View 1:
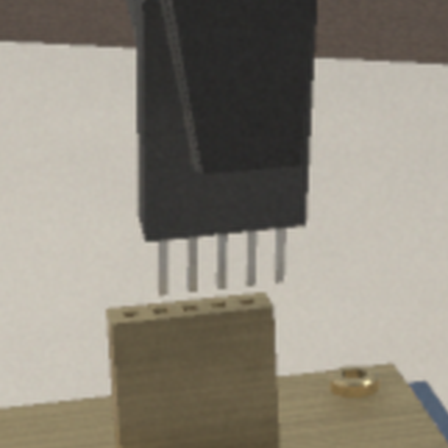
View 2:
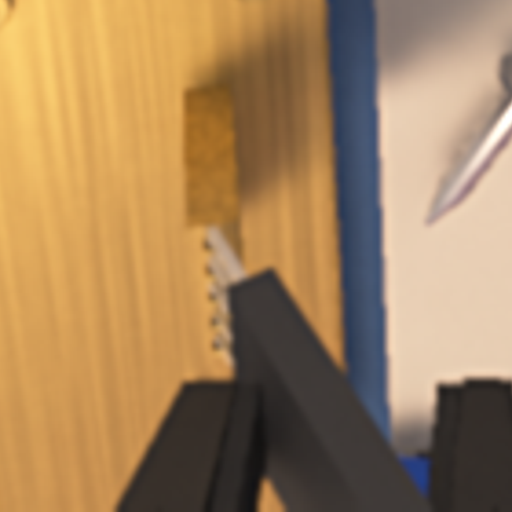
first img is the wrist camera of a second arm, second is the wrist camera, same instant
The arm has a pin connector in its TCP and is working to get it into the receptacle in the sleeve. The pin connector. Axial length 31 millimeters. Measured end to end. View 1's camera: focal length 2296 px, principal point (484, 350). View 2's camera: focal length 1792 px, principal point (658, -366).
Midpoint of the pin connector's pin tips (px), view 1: (221, 286)
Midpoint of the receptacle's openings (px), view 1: (190, 307)
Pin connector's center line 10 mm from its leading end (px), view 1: (223, 195)
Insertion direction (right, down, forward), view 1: [0.00, 0.93, 0.37]
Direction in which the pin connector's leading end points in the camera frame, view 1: [-0.09, 0.74, 0.67]
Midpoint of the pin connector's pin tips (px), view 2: (215, 284)
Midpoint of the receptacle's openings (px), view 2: (217, 296)
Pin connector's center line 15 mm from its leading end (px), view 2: (300, 422)
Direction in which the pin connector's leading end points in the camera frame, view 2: [-0.57, -0.36, 0.74]
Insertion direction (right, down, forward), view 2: [-0.24, -0.41, 0.88]
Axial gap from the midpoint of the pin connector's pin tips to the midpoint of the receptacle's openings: 1.6 mm
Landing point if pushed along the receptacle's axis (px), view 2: (214, 268)
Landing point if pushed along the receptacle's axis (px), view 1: (222, 304)
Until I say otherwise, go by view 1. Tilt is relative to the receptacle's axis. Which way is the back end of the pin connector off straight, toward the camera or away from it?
Toward the camera, by 20.4°.
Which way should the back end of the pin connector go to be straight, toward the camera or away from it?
Away from the camera, by 20.4°.
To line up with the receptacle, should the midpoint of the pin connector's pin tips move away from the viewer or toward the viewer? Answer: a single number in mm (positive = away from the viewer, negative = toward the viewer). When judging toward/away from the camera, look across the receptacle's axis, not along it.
-0.5
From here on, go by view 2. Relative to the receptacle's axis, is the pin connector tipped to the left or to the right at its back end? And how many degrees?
20.6° right
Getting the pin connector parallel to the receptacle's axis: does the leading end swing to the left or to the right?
Right
